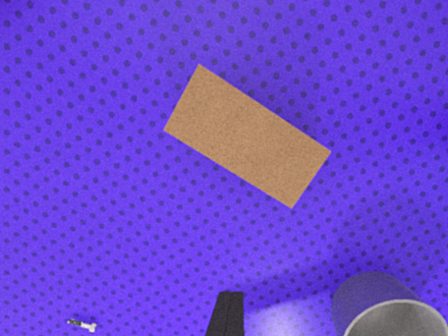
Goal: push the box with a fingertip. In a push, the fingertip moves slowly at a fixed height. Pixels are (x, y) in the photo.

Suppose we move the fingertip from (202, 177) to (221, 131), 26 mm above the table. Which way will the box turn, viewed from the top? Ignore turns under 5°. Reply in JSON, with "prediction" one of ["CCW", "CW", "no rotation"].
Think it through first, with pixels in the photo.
In the photo, it goes mostly up.
The center of mass is at (249, 139).
The push's line passes left of the center of mass.
Pushing up, left of the center of mass, turns it clockwise.
Answer: {"prediction": "CW"}
